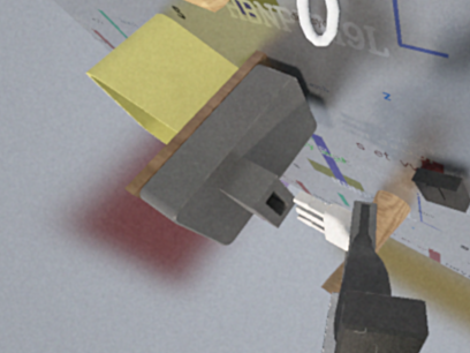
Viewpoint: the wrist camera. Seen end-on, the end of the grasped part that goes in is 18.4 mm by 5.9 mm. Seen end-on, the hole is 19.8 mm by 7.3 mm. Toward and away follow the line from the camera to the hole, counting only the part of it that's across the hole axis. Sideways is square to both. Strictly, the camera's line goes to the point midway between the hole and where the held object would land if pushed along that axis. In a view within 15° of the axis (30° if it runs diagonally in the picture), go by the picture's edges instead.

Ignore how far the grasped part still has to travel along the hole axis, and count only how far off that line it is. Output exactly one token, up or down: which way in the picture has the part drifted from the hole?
up
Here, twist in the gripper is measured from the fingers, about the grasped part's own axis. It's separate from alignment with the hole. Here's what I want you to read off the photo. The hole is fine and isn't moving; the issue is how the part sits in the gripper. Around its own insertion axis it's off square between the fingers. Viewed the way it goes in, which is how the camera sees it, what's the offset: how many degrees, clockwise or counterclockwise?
13 degrees counterclockwise
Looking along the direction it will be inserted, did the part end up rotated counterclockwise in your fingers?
Yes
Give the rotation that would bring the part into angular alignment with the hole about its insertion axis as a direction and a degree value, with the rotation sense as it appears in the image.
anticlockwise 17 deg
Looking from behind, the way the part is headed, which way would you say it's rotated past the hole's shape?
Clockwise.
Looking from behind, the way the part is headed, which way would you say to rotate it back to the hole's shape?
Counterclockwise.
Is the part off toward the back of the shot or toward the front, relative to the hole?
Toward the back
